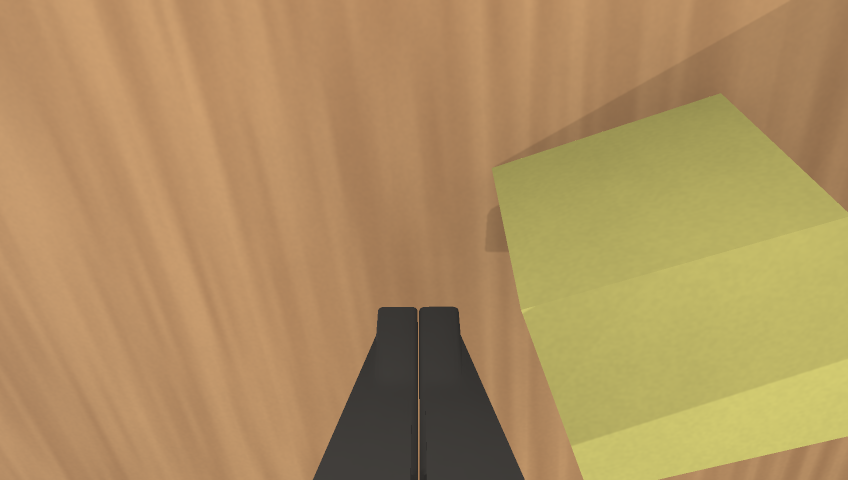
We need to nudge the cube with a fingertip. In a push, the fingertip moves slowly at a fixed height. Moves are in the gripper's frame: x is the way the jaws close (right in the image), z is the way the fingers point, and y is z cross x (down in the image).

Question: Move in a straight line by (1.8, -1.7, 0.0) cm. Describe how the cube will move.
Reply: It slides, and turns clockwise by about 25° (seen from above).
